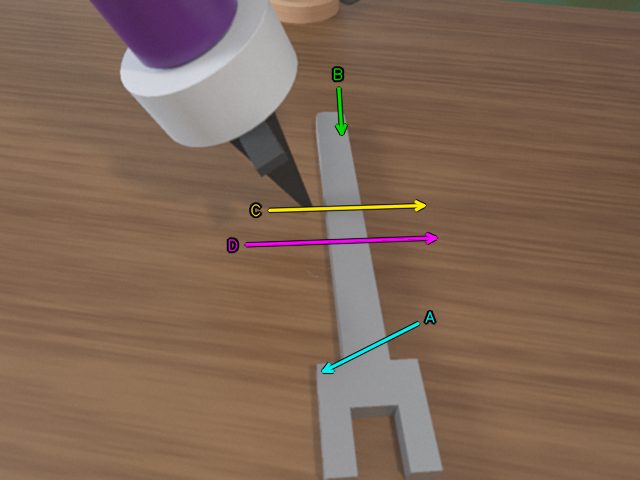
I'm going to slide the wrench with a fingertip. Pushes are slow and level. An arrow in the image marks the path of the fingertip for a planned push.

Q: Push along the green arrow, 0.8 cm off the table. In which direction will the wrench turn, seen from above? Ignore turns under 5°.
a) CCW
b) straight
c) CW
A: b
